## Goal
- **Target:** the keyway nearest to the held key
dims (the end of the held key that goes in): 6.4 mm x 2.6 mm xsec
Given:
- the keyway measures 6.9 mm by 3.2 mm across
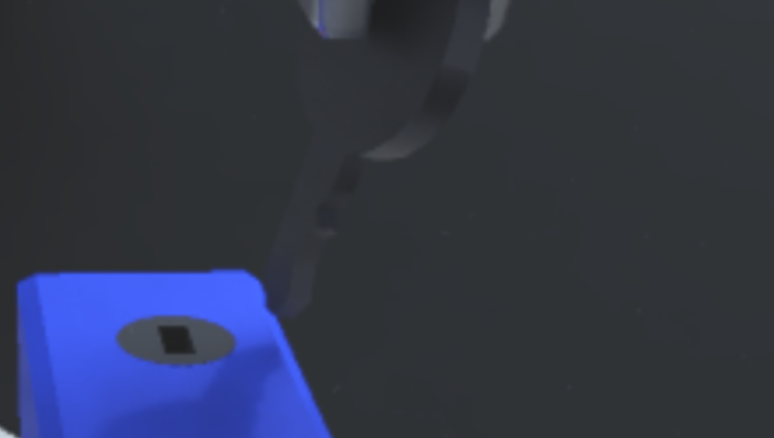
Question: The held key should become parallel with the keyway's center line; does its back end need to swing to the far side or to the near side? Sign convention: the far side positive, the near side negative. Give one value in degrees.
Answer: -2
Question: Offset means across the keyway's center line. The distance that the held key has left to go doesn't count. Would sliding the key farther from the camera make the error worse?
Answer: Yes
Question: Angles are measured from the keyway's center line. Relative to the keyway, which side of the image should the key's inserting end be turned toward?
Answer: Right
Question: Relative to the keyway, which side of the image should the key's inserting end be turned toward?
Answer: Right
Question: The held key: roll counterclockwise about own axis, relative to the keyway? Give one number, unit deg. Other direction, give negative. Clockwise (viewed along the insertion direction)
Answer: 16
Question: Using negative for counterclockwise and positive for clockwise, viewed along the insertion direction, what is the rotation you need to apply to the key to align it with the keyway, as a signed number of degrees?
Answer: +16°
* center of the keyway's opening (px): (176, 339)
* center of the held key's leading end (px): (278, 312)
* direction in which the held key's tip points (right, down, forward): [-0.34, 0.82, 0.46]
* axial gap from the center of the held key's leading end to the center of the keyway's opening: 3.0 mm
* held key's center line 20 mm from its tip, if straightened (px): (291, 121)
